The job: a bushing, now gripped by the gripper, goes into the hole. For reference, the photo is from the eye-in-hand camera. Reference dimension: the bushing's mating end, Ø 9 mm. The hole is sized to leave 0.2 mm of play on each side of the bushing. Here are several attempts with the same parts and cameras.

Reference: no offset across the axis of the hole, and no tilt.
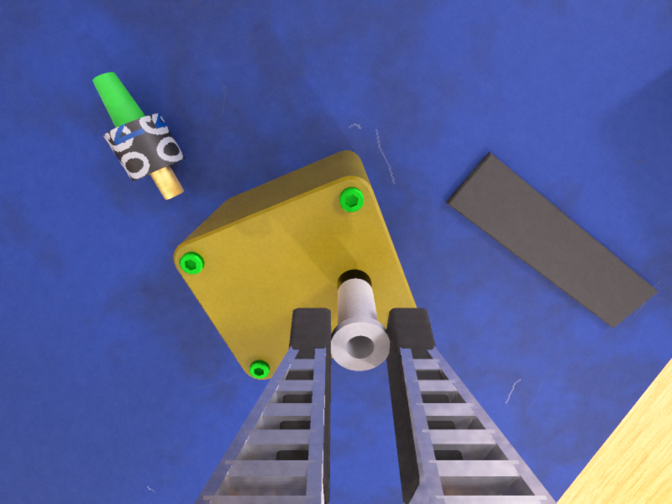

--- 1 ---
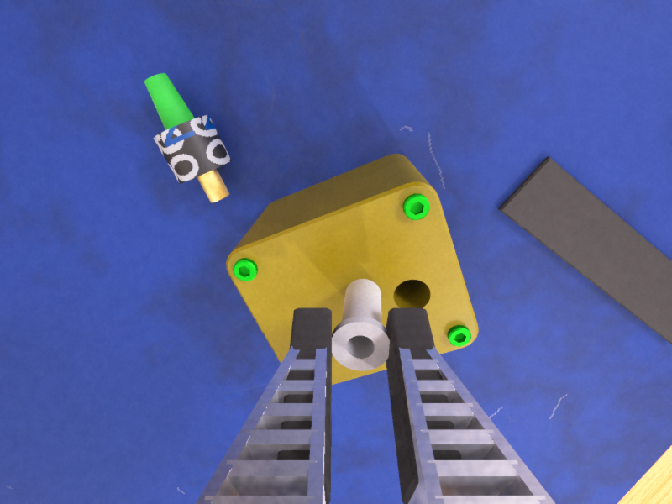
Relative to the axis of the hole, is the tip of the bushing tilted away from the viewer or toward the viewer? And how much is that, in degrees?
away, 1 deg
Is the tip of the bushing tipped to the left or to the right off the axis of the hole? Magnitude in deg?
right, 3 deg
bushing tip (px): (363, 294)
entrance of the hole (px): (412, 295)
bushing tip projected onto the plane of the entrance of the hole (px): (363, 293)

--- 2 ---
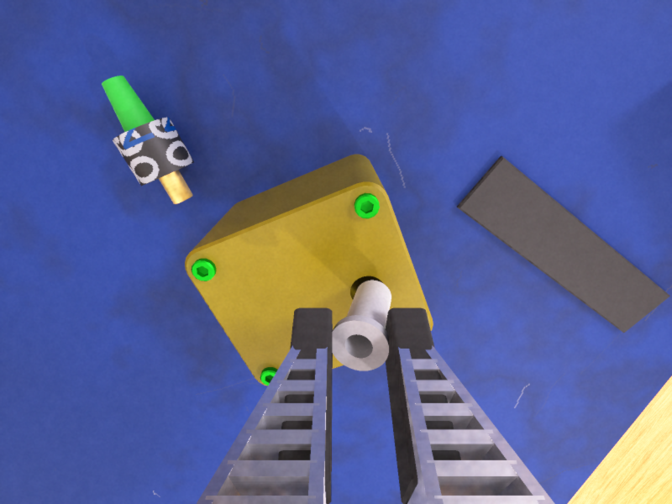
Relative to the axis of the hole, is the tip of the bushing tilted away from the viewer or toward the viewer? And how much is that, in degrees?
away, 4 deg
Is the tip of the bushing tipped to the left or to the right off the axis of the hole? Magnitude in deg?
right, 13 deg
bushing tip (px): (373, 296)
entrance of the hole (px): (367, 291)
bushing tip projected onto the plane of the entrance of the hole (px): (372, 289)

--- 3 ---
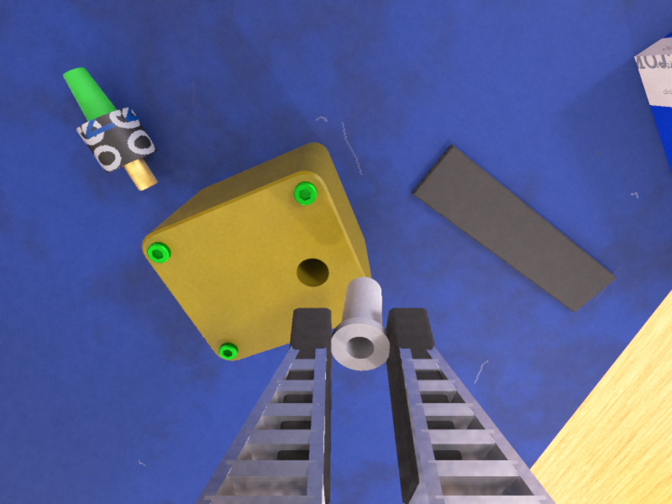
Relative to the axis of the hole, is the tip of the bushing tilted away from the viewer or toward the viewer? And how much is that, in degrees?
0 deg
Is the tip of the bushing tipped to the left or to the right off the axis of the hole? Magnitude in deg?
right, 6 deg
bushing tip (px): (363, 292)
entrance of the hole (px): (312, 272)
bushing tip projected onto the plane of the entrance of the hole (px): (360, 269)
